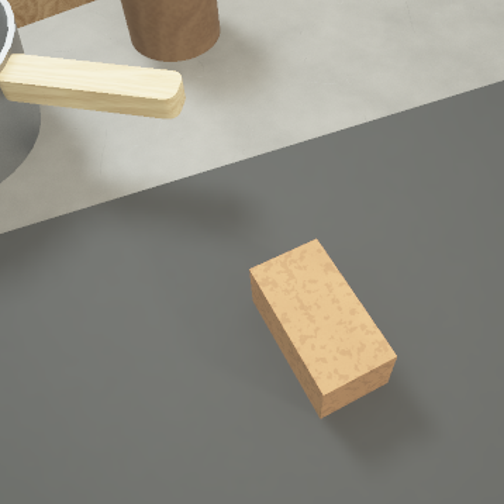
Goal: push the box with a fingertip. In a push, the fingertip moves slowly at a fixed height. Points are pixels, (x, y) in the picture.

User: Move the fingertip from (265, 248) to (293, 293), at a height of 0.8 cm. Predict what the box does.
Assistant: It slides along with almost no turn.
